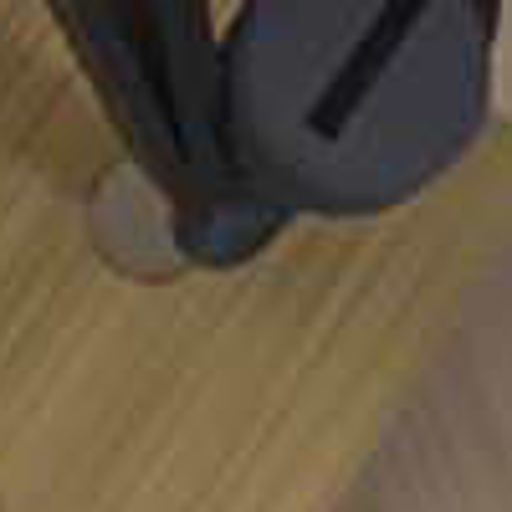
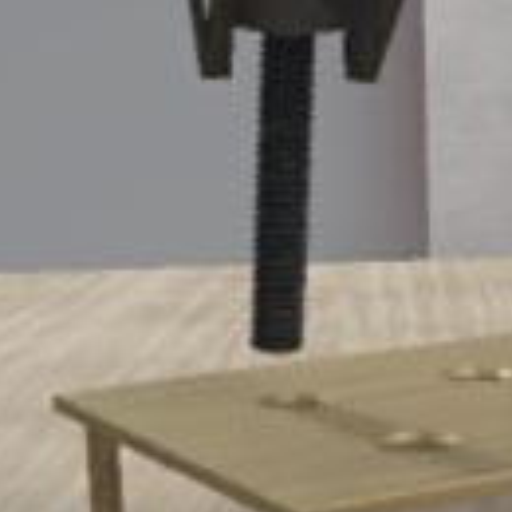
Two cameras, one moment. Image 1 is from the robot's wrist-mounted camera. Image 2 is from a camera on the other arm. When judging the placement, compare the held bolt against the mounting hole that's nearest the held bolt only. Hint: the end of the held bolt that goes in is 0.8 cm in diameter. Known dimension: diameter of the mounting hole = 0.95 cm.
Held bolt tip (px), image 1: (217, 223)
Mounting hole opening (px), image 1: (152, 216)
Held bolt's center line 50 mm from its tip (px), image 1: (361, 67)
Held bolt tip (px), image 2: (276, 346)
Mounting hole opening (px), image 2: (295, 400)
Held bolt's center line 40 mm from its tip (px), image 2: (287, 56)
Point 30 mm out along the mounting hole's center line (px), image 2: (287, 183)
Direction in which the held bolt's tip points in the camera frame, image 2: [-0.02, 0.94, 0.35]
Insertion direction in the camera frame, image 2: [0.05, 0.98, 0.18]
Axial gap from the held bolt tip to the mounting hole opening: 7.4 mm
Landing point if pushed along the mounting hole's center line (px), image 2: (278, 398)
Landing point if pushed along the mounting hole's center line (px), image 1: (189, 228)

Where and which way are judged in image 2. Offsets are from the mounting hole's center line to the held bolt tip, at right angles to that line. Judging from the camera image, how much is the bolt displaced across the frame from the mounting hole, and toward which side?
2.4 mm toward the left

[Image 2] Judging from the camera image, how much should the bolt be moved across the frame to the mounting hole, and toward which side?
2.4 mm toward the right

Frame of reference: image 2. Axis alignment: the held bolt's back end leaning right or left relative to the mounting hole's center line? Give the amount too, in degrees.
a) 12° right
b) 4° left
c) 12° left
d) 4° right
d

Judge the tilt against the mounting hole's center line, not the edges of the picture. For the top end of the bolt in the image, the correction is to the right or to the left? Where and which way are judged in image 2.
left

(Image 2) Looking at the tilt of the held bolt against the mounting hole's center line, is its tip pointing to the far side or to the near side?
Far side

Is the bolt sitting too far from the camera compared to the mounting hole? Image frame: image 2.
Yes

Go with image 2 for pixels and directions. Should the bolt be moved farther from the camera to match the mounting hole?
No
